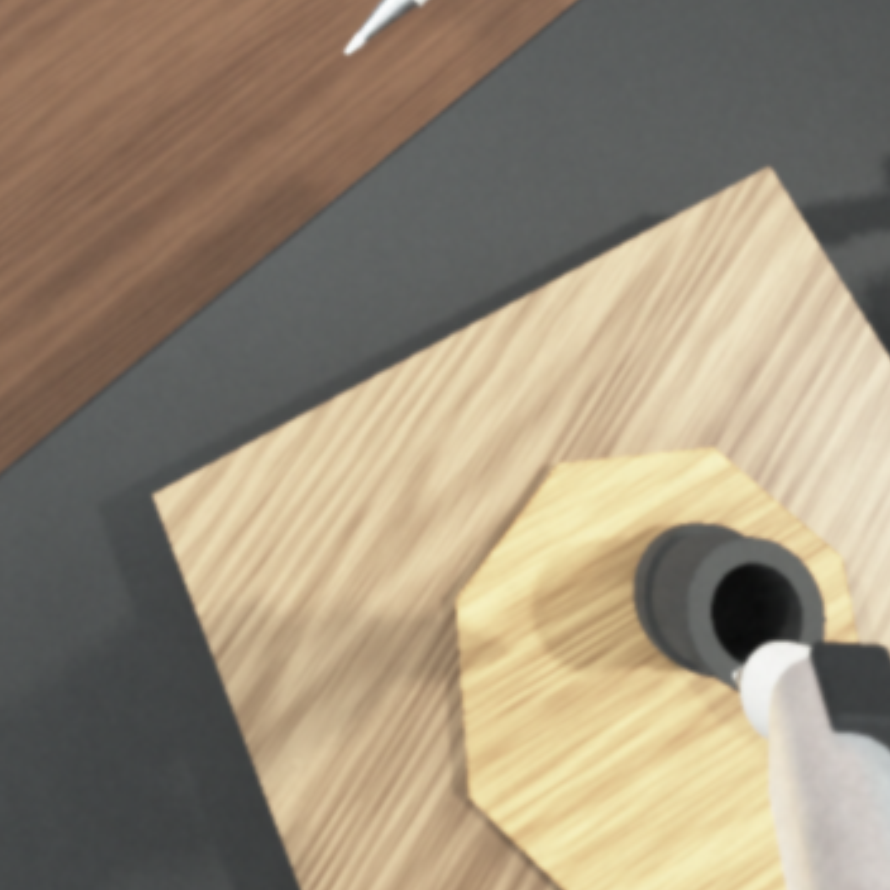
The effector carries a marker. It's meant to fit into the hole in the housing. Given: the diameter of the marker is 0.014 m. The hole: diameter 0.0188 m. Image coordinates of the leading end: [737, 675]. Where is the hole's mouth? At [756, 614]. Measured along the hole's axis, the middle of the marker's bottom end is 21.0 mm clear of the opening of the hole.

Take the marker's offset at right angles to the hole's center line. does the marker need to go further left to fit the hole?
no
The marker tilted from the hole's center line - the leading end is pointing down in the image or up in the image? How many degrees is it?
2.4 degrees down
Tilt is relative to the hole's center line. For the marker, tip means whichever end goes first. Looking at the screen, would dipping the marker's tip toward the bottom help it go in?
No
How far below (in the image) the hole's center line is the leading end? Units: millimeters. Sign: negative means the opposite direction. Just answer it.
8.0
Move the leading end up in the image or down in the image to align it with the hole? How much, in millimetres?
8.0 mm up
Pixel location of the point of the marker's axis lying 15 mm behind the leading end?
[758, 683]
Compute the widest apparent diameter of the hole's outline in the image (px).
107
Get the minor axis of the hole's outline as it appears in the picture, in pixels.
91
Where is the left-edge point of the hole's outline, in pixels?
[710, 614]
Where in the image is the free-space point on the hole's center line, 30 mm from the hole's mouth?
[798, 629]
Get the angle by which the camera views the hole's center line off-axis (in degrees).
14.2
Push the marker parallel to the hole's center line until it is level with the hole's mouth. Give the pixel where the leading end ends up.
[712, 660]
